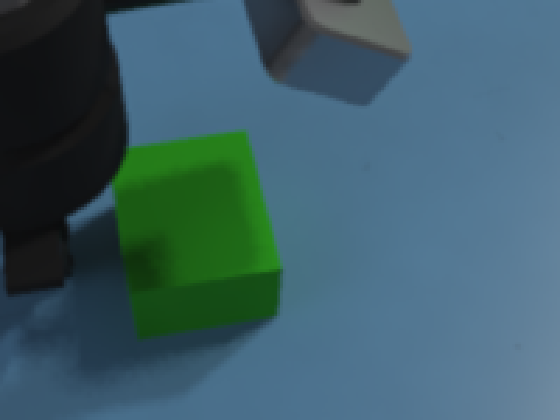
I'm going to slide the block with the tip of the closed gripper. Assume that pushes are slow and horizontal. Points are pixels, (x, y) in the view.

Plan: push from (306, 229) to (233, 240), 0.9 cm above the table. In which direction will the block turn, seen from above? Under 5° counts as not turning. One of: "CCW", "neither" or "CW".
neither

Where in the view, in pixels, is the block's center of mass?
(192, 233)

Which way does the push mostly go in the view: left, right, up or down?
left
